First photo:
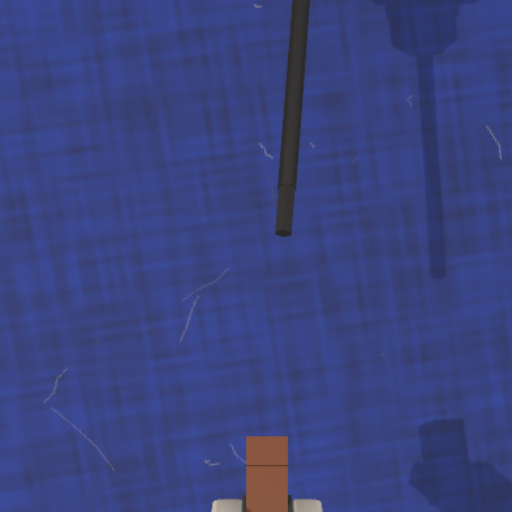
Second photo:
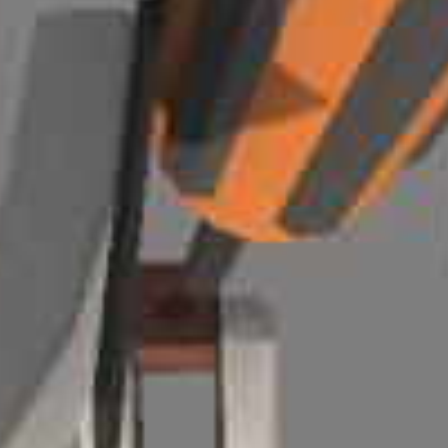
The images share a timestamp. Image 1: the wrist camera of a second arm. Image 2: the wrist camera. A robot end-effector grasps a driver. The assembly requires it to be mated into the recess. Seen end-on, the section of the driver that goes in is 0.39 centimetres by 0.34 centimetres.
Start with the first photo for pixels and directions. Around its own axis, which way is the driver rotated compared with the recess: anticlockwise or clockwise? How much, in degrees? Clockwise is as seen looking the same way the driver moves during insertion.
Can't tell exactly from this view: somewhere between 9 degrees clockwise and 18 degrees anticlockwise. I'd look again from closer, or from another side.
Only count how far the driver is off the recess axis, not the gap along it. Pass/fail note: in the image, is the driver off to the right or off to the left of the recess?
Off to the right
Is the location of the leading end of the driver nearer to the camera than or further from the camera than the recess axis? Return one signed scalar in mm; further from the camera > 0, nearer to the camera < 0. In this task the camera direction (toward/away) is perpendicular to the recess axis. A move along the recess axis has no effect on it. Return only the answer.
-3.3
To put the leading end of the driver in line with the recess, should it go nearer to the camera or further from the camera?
Further
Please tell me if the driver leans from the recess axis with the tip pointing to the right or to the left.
Left
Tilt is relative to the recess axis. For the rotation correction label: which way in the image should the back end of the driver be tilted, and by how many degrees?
Left, 4°
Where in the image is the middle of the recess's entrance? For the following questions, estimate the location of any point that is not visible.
[267, 439]
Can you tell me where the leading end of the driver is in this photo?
[283, 233]
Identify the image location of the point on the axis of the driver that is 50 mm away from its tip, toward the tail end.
[299, 18]
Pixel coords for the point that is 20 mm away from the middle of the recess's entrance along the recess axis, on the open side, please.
[267, 343]
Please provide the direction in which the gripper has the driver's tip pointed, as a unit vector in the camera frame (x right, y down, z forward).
[-0.08, 0.98, -0.18]
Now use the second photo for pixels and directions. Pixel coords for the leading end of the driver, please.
[202, 276]
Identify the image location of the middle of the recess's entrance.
[173, 304]
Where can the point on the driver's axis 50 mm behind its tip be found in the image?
[250, 171]
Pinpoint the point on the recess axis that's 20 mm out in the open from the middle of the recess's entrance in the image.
[168, 275]
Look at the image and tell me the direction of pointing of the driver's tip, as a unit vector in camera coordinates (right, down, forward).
[-0.12, 0.32, 0.94]
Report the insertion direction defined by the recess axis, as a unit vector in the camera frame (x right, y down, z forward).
[-0.05, 0.32, 0.94]
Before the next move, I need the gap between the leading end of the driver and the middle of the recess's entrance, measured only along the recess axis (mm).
42.4 mm
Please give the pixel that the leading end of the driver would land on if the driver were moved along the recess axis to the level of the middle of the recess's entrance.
[206, 336]
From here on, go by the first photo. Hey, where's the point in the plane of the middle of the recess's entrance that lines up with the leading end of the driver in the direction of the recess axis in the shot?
[284, 436]
